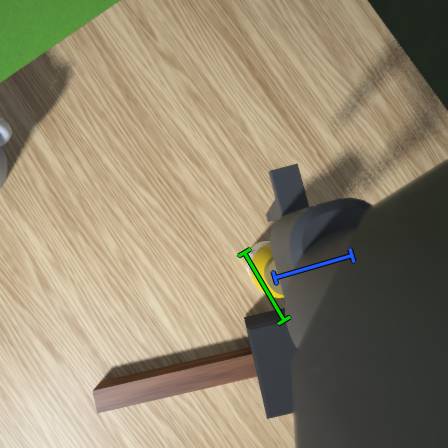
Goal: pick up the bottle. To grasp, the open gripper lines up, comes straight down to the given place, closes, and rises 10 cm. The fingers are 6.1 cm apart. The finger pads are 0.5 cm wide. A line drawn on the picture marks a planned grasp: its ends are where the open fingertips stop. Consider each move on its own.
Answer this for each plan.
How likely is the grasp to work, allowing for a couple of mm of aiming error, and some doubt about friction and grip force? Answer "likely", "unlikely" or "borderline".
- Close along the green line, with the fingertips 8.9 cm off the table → unlikely
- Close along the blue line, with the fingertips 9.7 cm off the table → unlikely
